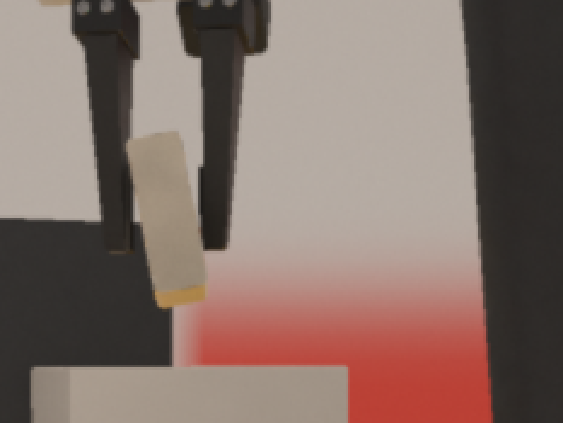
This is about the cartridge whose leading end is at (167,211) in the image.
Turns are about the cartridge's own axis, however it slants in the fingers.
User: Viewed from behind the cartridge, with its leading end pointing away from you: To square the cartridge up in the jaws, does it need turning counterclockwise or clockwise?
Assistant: counterclockwise
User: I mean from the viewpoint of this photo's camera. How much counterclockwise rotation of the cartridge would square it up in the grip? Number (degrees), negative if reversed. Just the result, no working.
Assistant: -10.5
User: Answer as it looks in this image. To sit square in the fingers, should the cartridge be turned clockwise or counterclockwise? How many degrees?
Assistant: 10.5° clockwise
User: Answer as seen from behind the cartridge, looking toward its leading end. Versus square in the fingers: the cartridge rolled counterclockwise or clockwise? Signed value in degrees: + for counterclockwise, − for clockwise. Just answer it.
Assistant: -10.5
